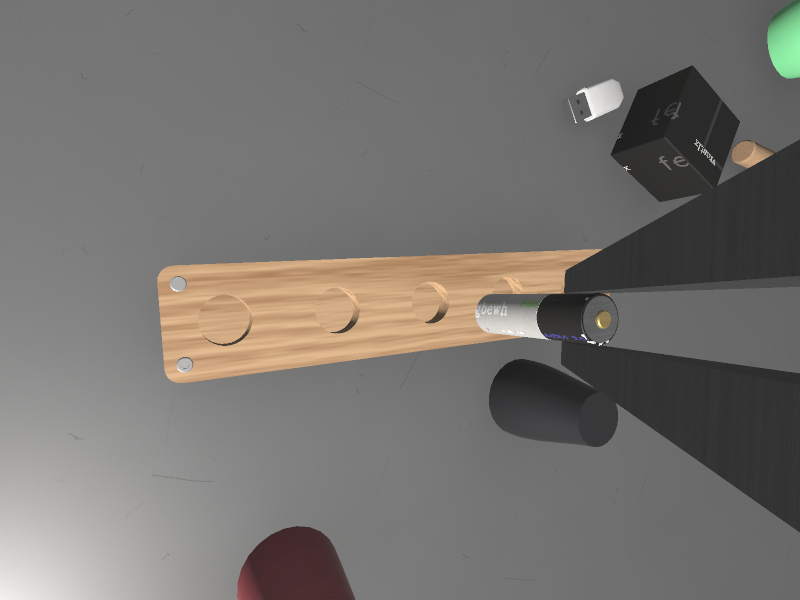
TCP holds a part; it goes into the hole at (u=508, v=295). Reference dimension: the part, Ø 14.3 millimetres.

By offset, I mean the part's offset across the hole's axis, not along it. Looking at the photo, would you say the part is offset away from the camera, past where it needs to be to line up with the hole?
No
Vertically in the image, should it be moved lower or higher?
Higher
